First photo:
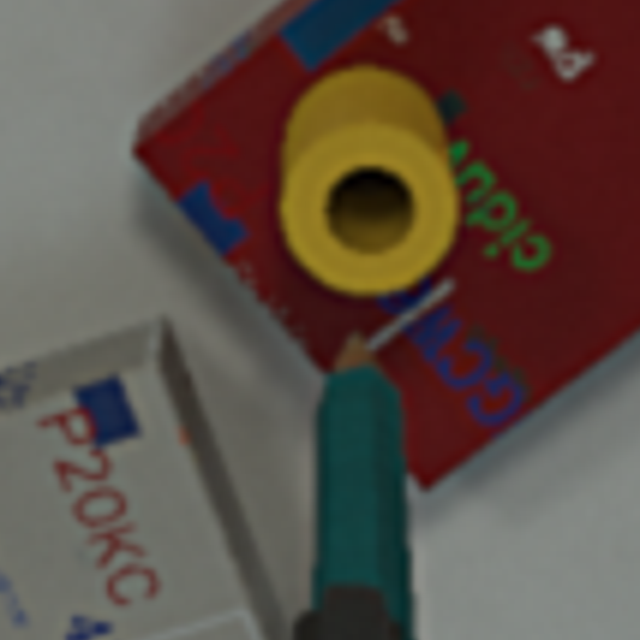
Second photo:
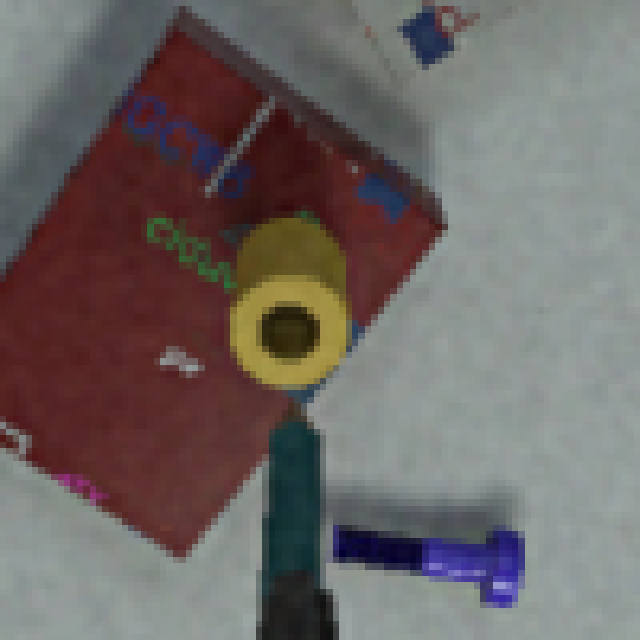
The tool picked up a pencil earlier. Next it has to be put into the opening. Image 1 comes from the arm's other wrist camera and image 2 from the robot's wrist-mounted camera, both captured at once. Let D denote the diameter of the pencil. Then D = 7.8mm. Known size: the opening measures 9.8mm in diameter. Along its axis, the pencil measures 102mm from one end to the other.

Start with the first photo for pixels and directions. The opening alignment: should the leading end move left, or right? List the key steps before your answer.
Leading end at x=356, y=336, opening at x=370, y=210
Gap along the axis ≈ 36.1 mm
Pushed straight in, it lands at x=351, y=239
Its miss has a component of 18.2 px left
Scale that way ≈ 9.35 px/mm
Offset = 18.2 / 9.35 = 1.9 mm
So: right
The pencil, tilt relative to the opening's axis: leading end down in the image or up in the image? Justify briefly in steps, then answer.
Leading end at x=356, y=336
50 mm back along its center line: x=361, y=554
If it were straight, that would be at x=366, y=525
The difference has a component of 29.3 px down in the image
At about 12.04 px/mm, that's 29.3 / 12.04 = 2.4 mm
Its rear end leans asin(2.4 / 50) = 3° that way, so its leading end points up in the image
So: up
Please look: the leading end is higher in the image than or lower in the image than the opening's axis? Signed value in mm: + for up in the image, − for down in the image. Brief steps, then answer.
Leading end at x=356, y=336, opening at x=370, y=210
Gap along the axis ≈ 36.1 mm
Pushed straight in, it lands at x=351, y=239
Its miss has a component of 28.8 px down in the image
Scale that way ≈ 9.09 px/mm
Offset = 28.8 / 9.09 = 3.2 mm
So: -3.2
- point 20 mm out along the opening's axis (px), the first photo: x=374, y=259
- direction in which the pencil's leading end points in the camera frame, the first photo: [0.00, -0.44, 0.90]
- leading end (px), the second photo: x=295, y=400
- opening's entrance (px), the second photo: x=289, y=332
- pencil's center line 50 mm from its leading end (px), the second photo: x=292, y=551
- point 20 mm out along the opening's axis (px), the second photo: x=288, y=380
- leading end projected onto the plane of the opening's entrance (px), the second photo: x=296, y=311
